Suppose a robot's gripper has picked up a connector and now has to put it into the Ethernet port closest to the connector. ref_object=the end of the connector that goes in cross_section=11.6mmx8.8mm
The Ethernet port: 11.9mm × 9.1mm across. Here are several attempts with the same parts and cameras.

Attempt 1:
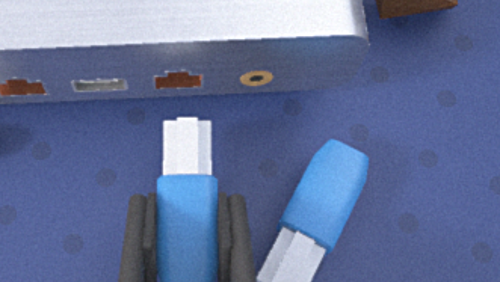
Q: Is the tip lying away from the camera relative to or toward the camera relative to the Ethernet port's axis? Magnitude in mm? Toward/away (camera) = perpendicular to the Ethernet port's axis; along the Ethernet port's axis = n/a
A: 1.7 mm away
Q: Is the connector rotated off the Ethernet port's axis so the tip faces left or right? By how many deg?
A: 3° right
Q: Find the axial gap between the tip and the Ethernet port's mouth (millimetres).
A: 11.7

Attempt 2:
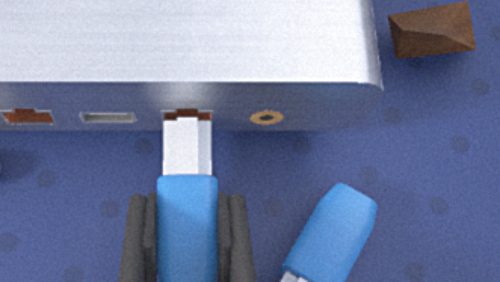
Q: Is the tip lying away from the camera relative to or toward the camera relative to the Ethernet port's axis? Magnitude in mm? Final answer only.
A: 0.0 mm
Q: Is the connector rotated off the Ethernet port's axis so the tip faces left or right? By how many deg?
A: 0°
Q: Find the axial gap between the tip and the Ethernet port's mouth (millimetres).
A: 2.2

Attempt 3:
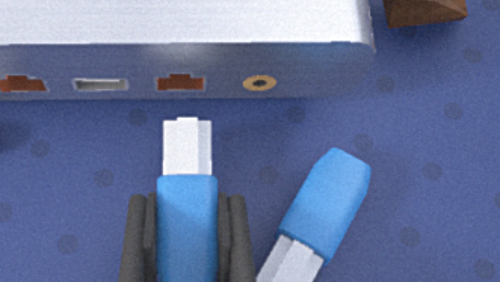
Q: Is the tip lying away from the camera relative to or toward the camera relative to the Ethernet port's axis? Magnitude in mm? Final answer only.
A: 3.4 mm away
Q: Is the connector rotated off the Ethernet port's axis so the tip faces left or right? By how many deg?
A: 1° right
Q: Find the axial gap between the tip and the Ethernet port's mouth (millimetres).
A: 10.2

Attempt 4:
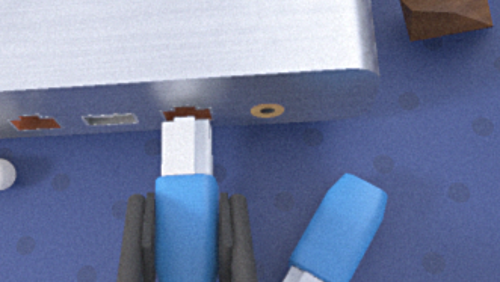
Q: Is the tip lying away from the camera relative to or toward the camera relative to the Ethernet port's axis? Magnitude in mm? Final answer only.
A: 0.0 mm
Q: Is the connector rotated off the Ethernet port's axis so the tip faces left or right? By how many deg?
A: 0°
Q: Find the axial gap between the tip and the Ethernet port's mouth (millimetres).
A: 2.8

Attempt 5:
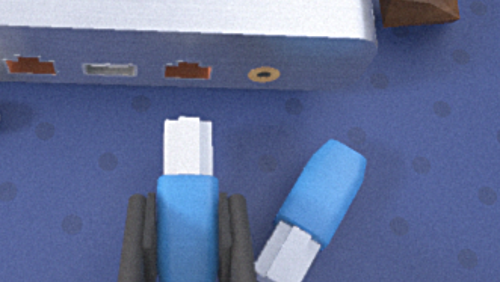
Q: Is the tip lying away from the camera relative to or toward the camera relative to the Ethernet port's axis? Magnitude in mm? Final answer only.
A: 0.0 mm
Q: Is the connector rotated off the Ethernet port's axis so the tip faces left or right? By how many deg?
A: 0°
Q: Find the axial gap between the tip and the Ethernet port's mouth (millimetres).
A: 15.2

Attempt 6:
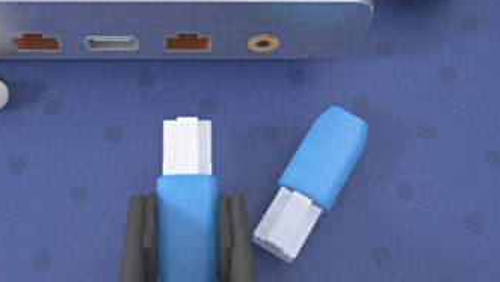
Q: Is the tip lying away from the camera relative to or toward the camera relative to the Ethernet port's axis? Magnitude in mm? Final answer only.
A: 0.0 mm
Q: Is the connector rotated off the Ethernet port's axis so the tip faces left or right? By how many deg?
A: 0°
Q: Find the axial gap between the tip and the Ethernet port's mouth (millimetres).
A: 23.9

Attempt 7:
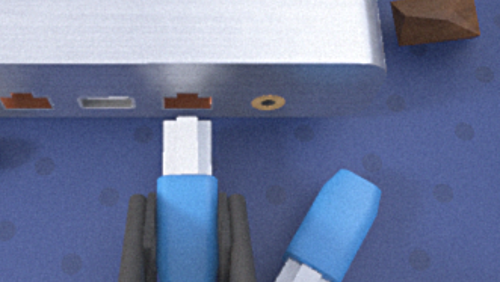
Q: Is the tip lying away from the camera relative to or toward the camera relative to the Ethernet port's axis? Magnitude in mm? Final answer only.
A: 3.6 mm away
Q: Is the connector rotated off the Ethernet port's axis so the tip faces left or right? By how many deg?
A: 0°
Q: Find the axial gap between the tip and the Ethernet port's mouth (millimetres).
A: 4.6

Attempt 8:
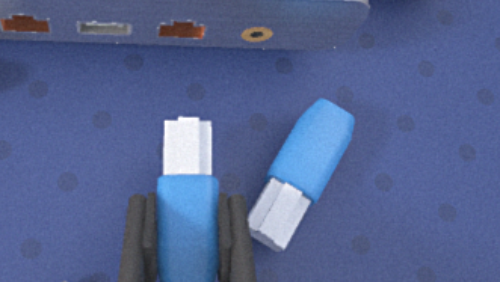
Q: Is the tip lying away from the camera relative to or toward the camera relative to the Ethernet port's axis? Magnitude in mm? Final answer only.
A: 0.9 mm away
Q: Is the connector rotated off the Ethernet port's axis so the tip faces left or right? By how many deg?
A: 1° right
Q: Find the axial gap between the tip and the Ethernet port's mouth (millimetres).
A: 26.0
